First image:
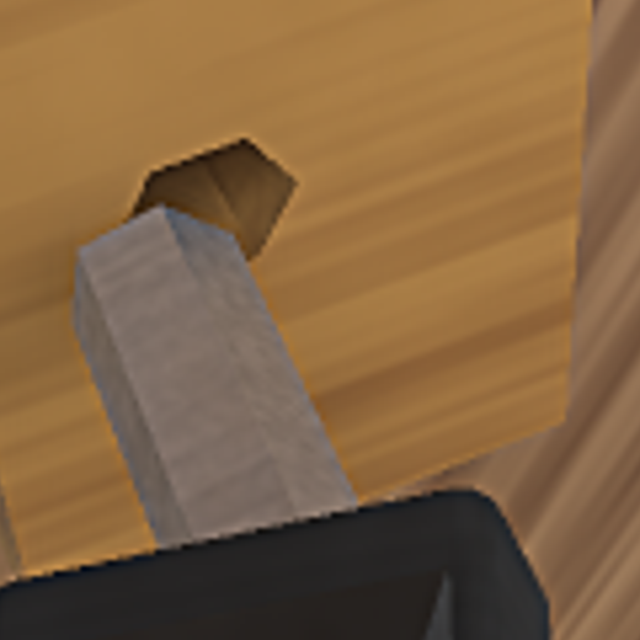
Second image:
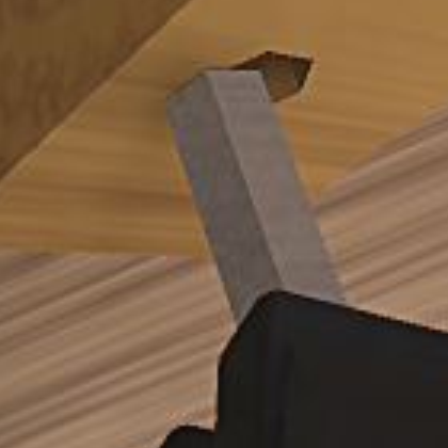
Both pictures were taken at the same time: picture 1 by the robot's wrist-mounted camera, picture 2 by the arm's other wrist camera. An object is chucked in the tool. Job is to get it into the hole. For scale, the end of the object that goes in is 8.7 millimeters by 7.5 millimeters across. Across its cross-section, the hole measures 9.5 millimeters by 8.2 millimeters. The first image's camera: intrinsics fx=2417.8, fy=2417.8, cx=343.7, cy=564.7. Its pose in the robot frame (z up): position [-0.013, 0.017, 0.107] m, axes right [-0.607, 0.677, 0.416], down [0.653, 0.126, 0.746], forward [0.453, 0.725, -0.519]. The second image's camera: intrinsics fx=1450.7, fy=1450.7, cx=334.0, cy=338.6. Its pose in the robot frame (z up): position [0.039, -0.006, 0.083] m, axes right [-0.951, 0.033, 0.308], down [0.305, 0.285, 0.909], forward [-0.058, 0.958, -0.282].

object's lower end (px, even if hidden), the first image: [149, 271]
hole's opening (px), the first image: [206, 216]
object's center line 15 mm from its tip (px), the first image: [242, 491]
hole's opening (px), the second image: [256, 85]
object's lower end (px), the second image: [213, 98]
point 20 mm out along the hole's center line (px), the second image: [337, 324]
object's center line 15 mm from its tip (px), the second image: [273, 265]
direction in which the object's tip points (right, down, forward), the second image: [-0.31, -0.85, 0.42]
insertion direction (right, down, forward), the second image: [-0.31, -0.91, 0.28]
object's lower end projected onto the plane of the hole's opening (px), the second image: [211, 90]
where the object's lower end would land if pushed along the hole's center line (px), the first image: [143, 260]
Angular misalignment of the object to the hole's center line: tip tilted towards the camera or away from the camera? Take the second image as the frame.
away
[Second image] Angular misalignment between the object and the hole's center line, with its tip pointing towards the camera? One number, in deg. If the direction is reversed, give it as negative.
-8.4
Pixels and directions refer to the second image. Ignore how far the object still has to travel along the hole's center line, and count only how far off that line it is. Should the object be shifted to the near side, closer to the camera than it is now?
No
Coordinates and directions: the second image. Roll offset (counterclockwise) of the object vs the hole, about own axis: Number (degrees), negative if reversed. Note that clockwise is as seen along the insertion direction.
16.3
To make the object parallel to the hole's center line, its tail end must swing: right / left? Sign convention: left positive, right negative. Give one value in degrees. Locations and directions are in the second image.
1.2
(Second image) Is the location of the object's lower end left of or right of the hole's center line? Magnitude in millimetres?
left, 3.3 mm
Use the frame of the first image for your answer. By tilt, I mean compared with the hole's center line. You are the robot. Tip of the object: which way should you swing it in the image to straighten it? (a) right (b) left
b
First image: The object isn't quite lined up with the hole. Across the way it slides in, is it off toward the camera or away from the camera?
away
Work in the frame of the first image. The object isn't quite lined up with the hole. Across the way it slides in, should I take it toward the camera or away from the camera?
toward
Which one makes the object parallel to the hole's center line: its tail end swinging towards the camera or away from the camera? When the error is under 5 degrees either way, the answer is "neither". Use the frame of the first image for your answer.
away
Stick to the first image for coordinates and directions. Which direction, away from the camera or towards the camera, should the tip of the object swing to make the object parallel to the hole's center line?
towards
